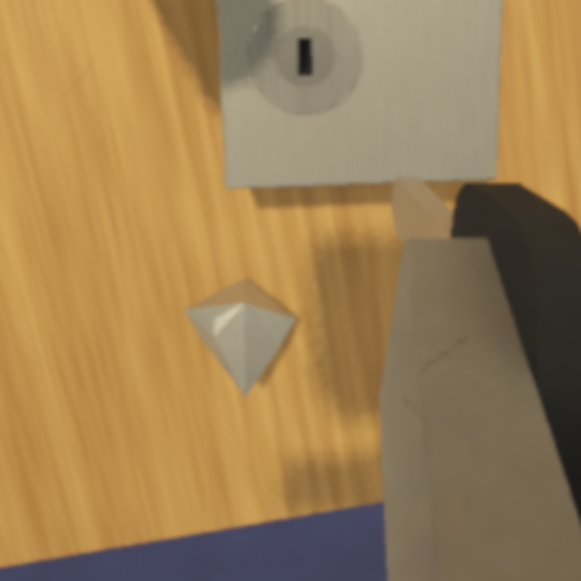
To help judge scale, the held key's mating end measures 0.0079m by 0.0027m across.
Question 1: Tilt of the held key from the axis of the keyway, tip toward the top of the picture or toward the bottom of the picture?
down
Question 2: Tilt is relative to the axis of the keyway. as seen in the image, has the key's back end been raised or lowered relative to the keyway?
it's been raised.
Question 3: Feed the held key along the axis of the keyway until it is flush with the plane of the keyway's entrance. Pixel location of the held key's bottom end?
[341, 96]
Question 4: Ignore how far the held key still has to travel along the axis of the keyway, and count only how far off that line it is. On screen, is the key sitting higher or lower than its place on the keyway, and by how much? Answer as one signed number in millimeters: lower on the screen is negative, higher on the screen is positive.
-9.1 mm
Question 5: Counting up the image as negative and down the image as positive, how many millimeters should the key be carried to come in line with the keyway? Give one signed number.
-9.1 mm
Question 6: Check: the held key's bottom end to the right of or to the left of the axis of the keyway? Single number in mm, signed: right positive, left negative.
8.3
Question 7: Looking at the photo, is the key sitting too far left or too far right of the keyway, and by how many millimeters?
Too far right, 8.3 mm
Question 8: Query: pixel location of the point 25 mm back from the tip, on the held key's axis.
[448, 261]
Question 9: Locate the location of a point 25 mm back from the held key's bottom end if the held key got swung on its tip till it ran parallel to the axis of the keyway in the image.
[449, 284]
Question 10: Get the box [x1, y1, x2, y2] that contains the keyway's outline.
[297, 37, 312, 75]
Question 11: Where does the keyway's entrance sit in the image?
[305, 56]
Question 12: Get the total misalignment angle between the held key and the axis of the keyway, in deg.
5
